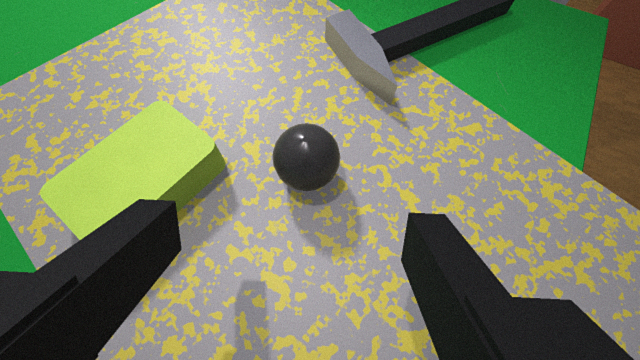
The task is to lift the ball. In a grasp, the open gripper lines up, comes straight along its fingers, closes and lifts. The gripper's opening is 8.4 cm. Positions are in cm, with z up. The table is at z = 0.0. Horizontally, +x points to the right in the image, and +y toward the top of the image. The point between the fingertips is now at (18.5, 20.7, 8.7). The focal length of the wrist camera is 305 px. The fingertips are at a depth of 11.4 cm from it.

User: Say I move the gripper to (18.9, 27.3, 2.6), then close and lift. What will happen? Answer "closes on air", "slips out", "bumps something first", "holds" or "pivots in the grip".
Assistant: holds

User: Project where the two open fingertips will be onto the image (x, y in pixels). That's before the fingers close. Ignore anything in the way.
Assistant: (242, 152) and (372, 158)

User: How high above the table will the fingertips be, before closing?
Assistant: 2.6 cm
